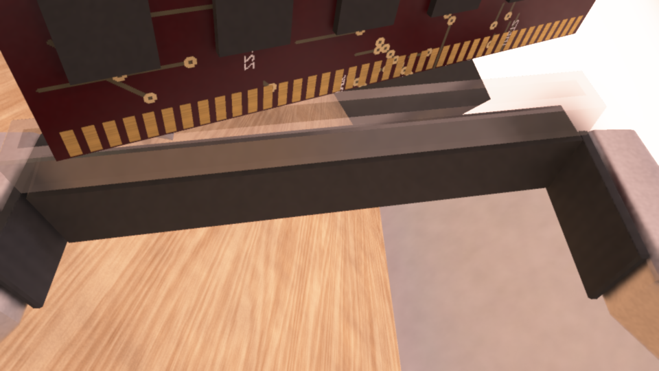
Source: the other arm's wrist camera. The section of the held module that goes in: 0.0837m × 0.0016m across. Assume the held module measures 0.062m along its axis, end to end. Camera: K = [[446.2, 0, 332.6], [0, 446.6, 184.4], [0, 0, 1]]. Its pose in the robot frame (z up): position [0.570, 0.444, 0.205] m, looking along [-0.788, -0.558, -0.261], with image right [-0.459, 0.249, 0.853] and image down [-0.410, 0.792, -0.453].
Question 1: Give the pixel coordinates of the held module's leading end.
(380, 78)
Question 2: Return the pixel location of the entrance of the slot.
(319, 111)
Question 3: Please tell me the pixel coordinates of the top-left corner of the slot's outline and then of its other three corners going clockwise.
(24, 129), (575, 79), (586, 95), (17, 148)
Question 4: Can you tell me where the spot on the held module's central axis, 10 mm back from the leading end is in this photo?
(397, 14)
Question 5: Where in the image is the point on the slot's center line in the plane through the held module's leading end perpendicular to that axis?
(319, 83)
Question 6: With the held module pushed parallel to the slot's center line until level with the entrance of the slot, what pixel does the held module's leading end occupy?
(376, 107)
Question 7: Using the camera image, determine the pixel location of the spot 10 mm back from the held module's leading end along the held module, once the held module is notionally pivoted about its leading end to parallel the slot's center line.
(388, 17)
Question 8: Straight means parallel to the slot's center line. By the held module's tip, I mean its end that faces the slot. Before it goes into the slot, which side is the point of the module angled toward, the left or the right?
It's angled toward the left.
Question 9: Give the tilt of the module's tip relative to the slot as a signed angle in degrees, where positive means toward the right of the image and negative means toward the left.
-6°
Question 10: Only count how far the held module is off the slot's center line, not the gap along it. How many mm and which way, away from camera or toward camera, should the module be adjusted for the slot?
1.7 mm toward the camera.
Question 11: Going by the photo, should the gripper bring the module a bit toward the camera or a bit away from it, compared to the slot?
A bit toward the camera, 1.7 mm.
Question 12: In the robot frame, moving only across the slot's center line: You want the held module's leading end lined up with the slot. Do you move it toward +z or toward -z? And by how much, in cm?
0.76 cm -z
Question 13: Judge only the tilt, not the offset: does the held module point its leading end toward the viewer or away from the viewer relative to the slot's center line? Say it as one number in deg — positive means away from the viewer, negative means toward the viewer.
-4
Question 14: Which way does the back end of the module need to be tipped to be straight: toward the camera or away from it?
The back end needs to be tipped toward the camera.
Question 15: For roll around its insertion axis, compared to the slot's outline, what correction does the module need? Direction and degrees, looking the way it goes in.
Clockwise 20°
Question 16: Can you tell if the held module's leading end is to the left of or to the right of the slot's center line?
Right
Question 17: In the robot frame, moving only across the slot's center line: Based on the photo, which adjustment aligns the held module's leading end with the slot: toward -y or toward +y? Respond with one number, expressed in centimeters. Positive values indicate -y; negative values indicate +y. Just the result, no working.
+0.11
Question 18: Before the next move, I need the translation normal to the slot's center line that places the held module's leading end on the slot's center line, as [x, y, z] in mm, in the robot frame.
[4.3, -1.1, -7.6]
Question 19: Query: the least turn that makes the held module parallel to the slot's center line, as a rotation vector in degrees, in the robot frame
[-1, 7, 2]
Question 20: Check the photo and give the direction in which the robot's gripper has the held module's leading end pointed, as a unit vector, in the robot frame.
[-0.80, 0.04, -0.60]
